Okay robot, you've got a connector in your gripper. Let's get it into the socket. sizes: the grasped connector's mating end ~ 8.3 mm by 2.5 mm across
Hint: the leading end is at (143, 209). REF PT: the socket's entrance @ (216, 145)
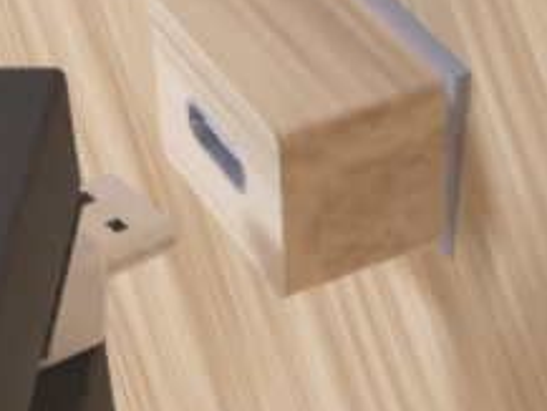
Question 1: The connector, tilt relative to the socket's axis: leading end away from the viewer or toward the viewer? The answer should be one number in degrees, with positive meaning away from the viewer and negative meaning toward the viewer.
11
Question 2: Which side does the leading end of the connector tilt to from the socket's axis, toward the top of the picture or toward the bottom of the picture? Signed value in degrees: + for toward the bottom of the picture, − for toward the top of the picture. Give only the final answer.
-4
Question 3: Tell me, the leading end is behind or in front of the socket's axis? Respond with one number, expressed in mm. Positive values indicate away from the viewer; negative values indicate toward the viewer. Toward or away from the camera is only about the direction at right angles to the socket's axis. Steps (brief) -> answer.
Leading end at (143, 209), socket at (216, 145)
Gap along the axis ≈ 7.3 mm
Pushed straight in, it lands at (243, 176)
Its miss has a component of 16.6 px toward the viewer
Scale that way ≈ 4.76 px/mm
Offset = 16.6 / 4.76 = 3.5 mm
=> -3.5
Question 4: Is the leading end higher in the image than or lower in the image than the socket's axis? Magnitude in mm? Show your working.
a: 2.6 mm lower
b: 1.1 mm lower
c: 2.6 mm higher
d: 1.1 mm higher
Leading end at (143, 209), socket at (216, 145)
Gap along the axis ≈ 7.3 mm
Pushed straight in, it lands at (243, 176)
Its miss has a component of 37.8 px toward the bottom of the picture
Scale that way ≈ 14.8 px/mm
Offset = 37.8 / 14.8 = 2.6 mm
=> a
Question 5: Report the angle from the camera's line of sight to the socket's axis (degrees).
71
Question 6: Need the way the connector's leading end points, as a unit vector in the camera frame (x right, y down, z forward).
[0.75, -0.36, 0.55]
